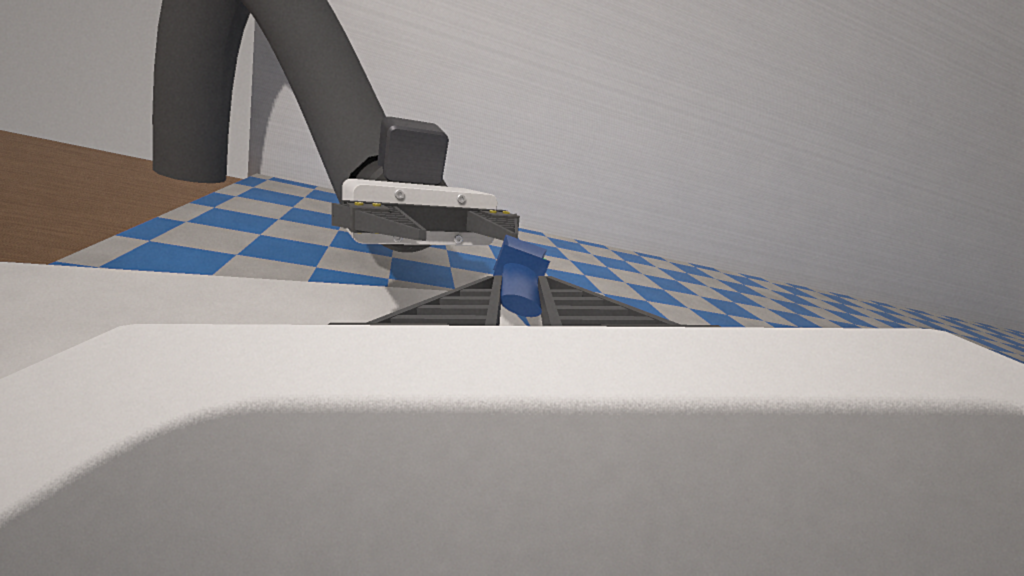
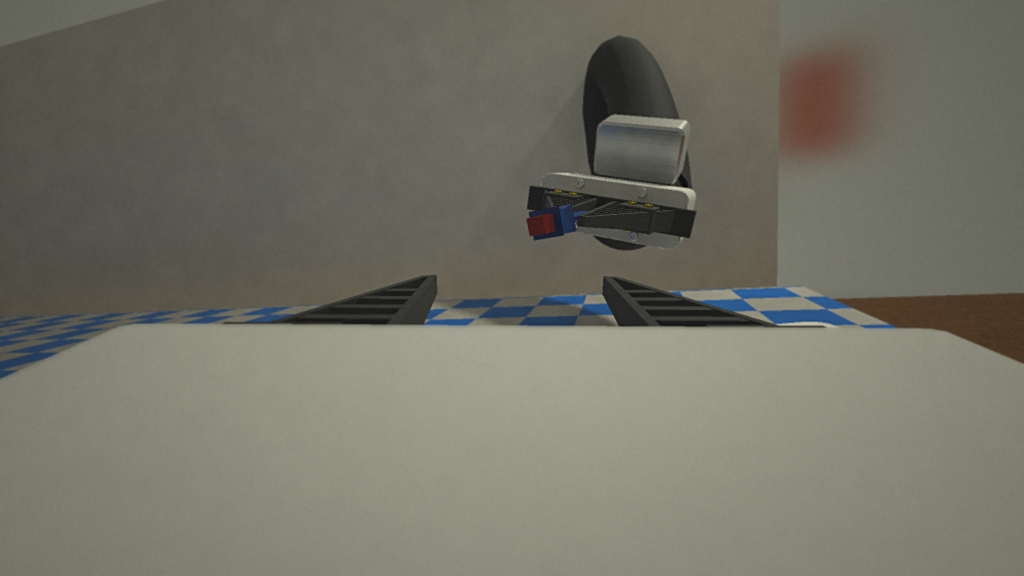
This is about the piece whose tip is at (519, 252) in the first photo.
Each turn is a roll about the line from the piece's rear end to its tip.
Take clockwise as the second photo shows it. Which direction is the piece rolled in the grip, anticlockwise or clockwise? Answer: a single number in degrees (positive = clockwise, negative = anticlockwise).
-20

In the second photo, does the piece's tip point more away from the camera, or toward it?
toward
